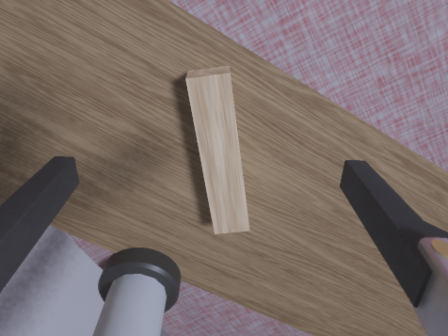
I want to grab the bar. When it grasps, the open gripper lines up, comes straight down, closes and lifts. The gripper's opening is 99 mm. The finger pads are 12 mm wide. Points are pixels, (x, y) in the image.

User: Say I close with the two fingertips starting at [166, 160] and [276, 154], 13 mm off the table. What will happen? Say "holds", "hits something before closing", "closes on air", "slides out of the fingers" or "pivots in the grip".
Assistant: holds
